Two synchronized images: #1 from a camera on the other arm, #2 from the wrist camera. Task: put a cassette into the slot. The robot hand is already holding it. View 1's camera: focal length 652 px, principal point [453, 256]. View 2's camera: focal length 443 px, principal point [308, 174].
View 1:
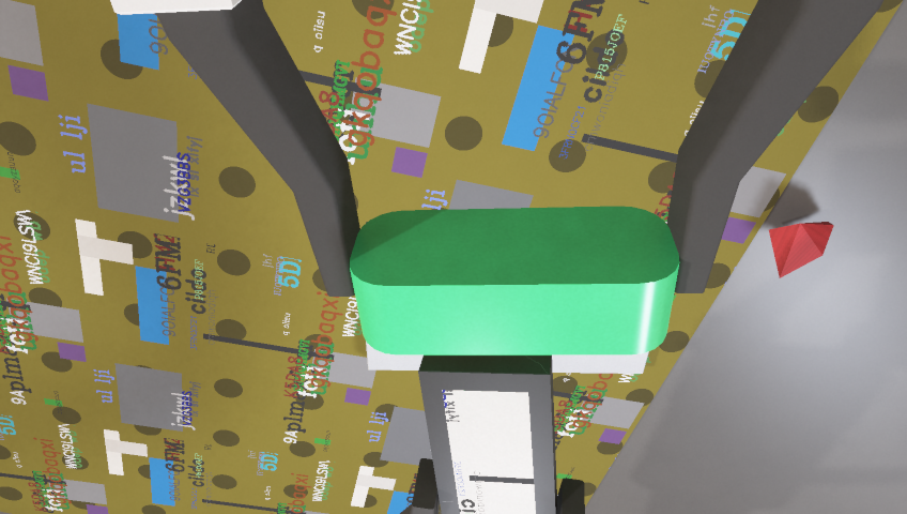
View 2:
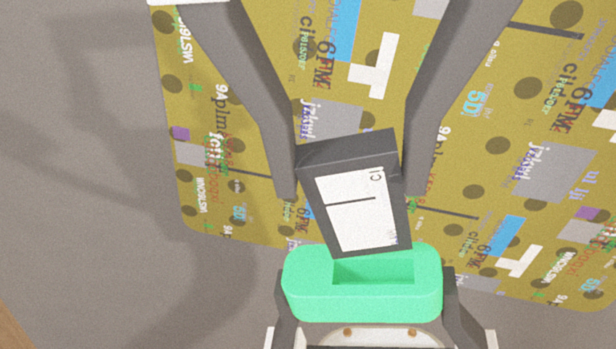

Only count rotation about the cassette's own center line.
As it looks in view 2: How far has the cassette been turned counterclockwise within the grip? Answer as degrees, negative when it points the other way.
+3

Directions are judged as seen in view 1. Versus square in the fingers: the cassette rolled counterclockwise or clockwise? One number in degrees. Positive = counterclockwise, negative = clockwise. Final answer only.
-3

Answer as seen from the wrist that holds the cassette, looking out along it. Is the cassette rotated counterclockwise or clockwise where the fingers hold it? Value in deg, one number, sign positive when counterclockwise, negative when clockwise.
+3
